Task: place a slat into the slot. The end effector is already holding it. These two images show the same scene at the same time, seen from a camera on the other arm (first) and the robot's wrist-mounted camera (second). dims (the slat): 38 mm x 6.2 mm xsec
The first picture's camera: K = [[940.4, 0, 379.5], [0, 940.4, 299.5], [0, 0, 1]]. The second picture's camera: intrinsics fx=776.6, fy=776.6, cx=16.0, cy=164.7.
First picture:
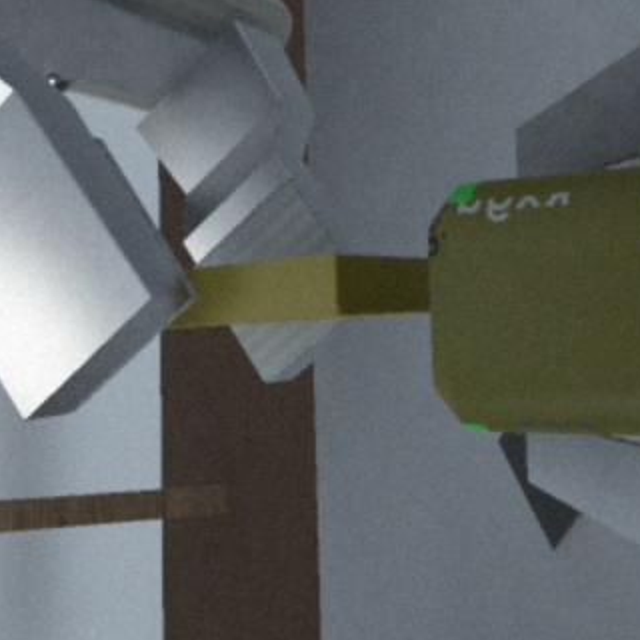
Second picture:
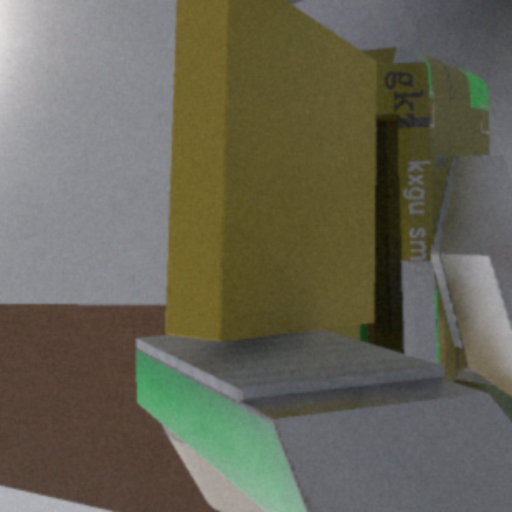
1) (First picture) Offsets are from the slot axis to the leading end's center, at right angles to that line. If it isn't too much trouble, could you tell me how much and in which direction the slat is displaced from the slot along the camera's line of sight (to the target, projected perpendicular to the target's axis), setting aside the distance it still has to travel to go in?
7.6 mm away from the camera

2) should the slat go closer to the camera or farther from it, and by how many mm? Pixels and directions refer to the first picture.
closer to the camera, 7.6 mm

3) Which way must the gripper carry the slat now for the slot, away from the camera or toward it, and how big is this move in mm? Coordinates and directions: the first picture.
Toward the camera, 7.6 mm.

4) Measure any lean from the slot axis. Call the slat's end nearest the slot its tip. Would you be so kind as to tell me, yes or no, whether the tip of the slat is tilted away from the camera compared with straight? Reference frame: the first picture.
No

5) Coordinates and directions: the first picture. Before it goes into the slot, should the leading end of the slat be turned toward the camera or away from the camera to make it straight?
away

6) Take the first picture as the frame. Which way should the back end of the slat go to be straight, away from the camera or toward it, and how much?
Toward the camera, 7 degrees.

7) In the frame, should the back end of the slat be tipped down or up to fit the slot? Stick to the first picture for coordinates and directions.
up

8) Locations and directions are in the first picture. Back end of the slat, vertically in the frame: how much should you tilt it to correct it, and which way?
2°, up

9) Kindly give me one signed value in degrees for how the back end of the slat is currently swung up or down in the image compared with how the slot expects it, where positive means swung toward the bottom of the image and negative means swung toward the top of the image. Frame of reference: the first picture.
+2°
